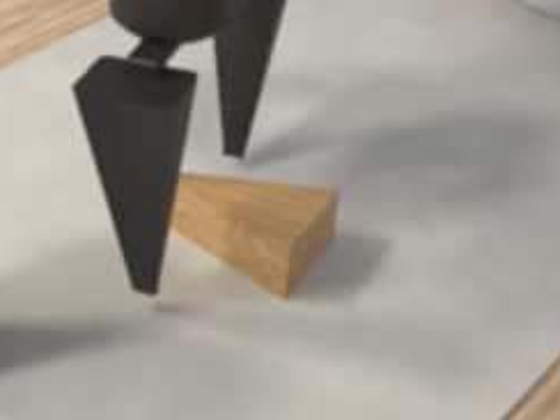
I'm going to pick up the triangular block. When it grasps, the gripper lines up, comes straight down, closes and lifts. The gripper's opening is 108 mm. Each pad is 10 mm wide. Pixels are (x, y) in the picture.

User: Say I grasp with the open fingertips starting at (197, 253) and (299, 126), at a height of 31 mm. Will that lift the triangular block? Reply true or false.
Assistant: false
